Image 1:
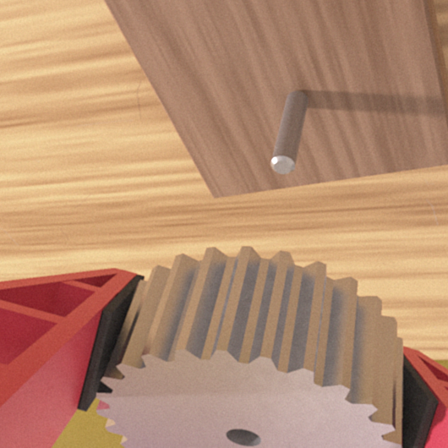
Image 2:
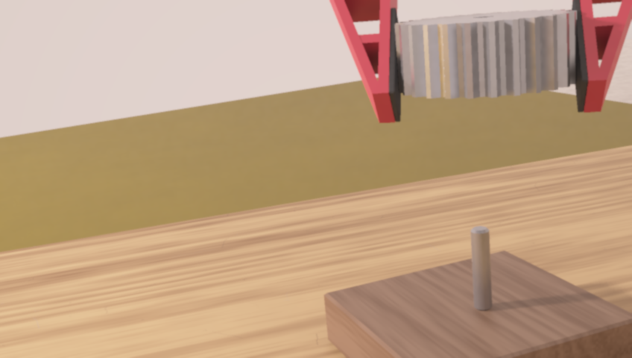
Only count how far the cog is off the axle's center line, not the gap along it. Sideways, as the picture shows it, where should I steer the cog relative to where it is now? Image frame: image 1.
Further left

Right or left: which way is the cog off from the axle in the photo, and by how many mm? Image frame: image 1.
Right, 3.3 mm

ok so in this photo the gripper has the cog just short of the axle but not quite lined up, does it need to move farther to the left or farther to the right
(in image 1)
farther to the left

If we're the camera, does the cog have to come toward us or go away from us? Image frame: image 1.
toward us

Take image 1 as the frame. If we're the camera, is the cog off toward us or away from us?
away from us

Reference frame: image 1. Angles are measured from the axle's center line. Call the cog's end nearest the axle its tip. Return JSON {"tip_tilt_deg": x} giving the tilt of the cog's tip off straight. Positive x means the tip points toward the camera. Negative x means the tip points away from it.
{"tip_tilt_deg": -2}
